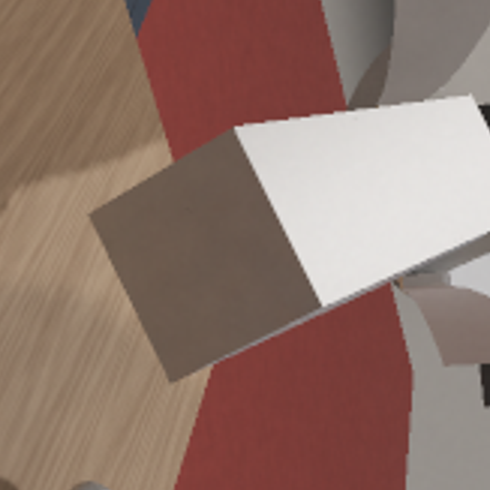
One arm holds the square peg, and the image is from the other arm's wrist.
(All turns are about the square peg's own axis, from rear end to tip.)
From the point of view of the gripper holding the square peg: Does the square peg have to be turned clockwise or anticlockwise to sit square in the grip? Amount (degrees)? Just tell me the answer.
21 deg anticlockwise
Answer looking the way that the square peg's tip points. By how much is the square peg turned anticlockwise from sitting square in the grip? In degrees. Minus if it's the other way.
-21
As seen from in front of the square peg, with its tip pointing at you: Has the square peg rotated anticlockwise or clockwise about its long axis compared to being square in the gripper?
Anticlockwise
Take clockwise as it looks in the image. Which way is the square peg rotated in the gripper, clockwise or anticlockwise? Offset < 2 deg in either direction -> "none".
Anticlockwise
